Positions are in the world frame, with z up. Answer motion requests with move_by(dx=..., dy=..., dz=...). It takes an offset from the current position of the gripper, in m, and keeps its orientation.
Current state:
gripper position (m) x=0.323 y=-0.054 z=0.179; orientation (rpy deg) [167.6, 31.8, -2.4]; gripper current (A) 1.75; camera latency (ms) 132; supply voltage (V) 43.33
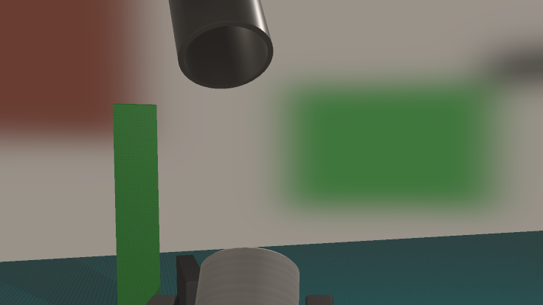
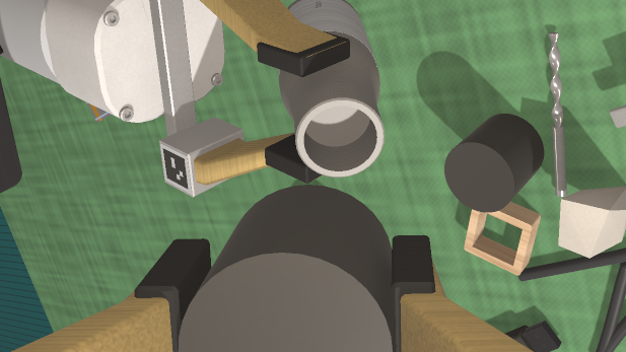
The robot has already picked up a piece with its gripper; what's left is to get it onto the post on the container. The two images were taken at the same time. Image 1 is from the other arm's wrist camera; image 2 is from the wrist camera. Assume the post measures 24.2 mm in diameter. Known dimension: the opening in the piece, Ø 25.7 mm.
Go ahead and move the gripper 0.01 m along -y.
move_by(dx=0.000, dy=-0.010, dz=0.000)
